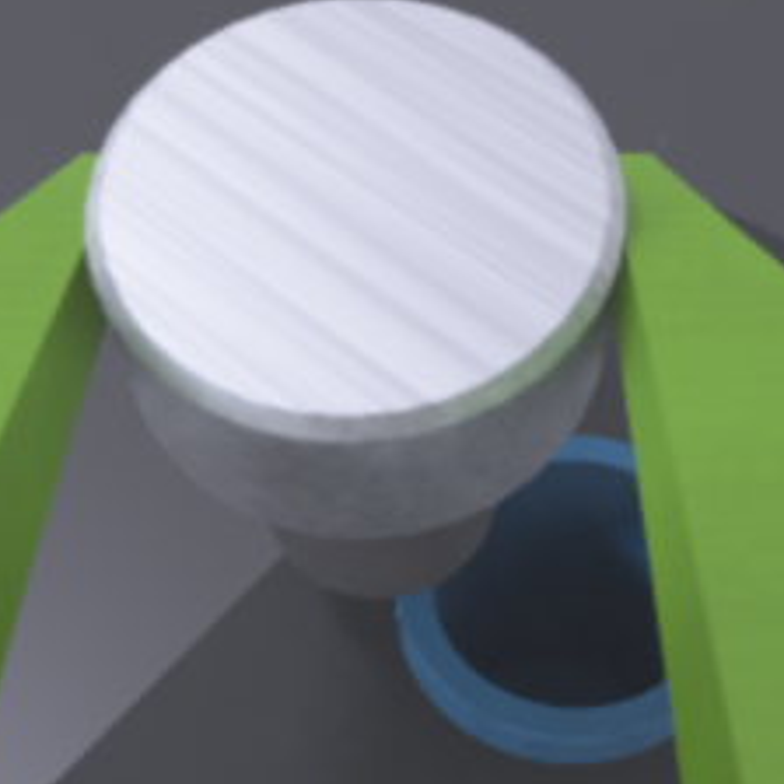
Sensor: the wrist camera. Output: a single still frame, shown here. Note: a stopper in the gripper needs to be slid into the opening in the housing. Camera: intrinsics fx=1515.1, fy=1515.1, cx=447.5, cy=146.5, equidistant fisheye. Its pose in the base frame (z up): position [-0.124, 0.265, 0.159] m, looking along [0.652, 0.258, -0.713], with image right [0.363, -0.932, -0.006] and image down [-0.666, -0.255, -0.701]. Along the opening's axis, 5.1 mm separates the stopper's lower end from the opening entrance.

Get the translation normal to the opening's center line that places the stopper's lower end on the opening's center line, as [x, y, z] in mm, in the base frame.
[0.7, -15.7, 0.0]
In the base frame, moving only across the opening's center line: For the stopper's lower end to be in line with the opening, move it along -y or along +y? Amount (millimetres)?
15.7 mm -y
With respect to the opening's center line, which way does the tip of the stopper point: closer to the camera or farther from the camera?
farther
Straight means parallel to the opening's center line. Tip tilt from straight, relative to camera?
7° away from the camera.
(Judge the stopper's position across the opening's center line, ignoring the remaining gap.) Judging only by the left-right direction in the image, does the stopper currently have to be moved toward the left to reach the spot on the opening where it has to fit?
No
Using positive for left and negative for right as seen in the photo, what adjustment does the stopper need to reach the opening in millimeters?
-15.0 mm
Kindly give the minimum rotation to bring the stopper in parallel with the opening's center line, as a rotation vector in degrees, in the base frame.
[-3, 7, 0]
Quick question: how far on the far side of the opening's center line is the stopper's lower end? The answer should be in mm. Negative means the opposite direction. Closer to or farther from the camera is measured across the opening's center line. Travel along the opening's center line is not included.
4.6
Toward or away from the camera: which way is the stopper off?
Away from the camera
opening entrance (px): [573, 578]
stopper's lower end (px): [380, 490]
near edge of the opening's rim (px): [576, 708]
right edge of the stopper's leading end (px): [495, 494]
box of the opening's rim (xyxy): [430, 459, 715, 708]
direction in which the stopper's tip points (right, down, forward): [0.00, 0.61, 0.80]
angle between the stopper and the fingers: 64°
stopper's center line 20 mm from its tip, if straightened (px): [367, 332]
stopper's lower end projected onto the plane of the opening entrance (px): [382, 524]
